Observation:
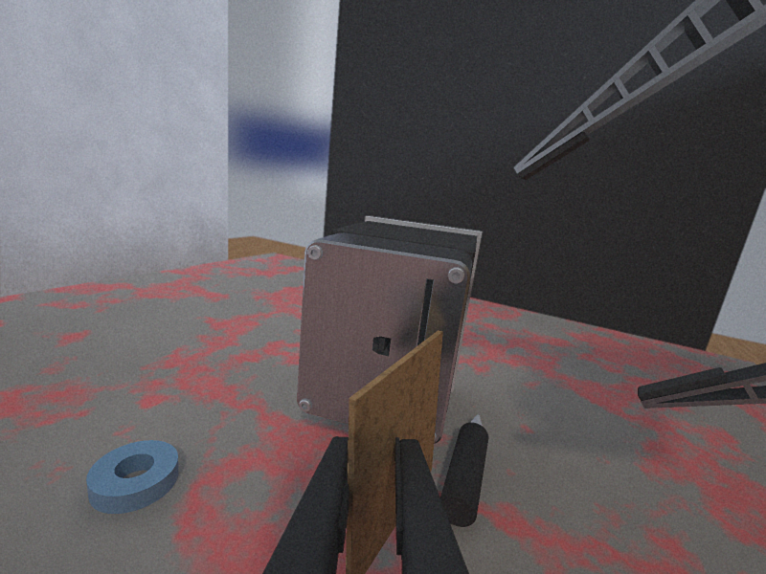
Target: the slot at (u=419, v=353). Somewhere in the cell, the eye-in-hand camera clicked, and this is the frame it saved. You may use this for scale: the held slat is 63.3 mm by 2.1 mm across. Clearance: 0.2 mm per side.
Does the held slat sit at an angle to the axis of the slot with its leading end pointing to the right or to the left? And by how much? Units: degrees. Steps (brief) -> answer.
Leading end at [435, 402]
50 mm back along its center line: [373, 476]
If it were straight, that would be at [415, 492]
The difference has a component of 45.2 px to the left
At about 3.44 px/mm, that's 45.2 / 3.44 = 13.1 mm
Its back end leans asin(13.1 / 50) = 15° that way, so its leading end points to the right
Answer: Right, 15°

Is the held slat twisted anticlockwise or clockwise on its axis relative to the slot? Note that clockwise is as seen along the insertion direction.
Anticlockwise

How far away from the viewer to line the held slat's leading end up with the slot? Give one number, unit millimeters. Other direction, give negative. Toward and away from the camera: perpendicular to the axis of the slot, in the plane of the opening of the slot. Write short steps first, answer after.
Leading end at [435, 402], slot at [419, 353]
Gap along the axis ≈ 3.8 mm
Pushed straight in, it lands at [436, 398]
Its miss has a component of 37.1 px away from the viewer
Scale that way ≈ 2.14 px/mm
Offset = 37.1 / 2.14 = 17.3 mm
Answer: -17.3

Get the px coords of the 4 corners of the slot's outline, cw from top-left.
[426, 280], [433, 281], [412, 419], [406, 418]

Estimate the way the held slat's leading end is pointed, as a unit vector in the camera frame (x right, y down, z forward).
[0.49, -0.18, 0.85]

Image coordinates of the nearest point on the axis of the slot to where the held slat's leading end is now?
[417, 357]
